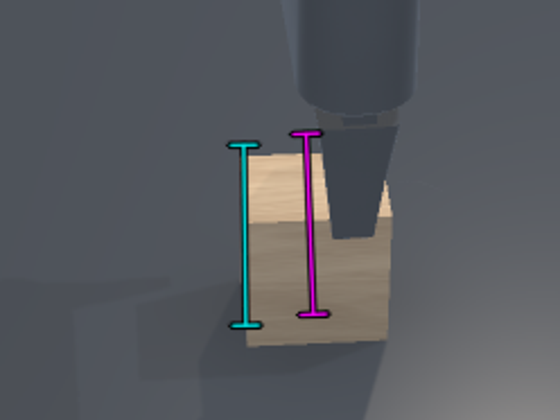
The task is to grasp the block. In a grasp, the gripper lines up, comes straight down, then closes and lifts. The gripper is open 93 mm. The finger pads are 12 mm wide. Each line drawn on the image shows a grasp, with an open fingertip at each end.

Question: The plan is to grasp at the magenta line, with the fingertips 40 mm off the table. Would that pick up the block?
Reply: Yes
